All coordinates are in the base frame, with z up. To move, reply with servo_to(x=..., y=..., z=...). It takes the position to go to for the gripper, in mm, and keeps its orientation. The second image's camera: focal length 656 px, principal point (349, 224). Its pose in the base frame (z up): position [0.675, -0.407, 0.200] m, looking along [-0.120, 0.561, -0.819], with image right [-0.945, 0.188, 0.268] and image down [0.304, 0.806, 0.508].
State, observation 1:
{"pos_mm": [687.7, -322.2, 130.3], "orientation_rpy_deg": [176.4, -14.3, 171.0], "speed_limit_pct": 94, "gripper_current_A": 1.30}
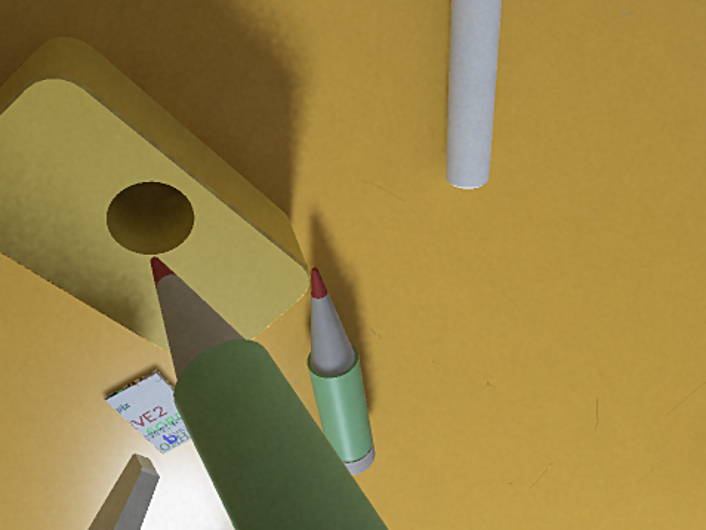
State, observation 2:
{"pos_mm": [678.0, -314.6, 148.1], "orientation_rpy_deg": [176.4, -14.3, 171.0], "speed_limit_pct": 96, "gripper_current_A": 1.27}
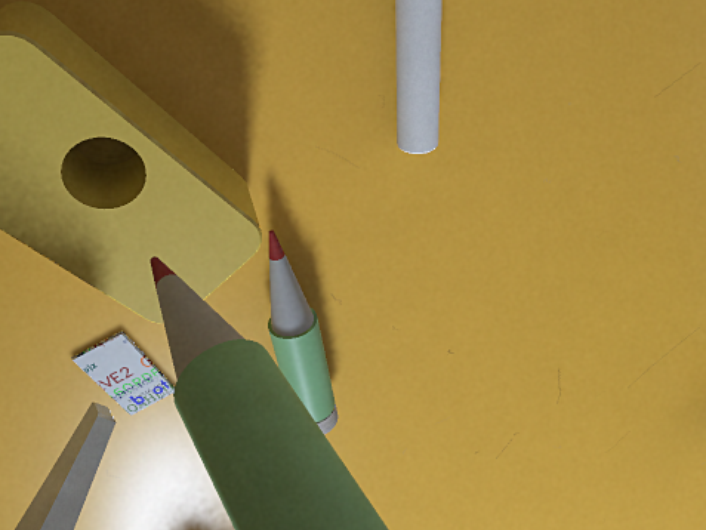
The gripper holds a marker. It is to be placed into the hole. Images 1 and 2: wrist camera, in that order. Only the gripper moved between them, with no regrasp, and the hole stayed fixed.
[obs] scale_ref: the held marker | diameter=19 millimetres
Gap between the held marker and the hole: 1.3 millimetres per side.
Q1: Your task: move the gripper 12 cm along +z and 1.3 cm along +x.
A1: servo_to(x=691.0, y=-314.6, z=268.1)

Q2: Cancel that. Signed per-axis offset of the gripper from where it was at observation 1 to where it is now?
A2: [-9.7, 7.6, 17.8]
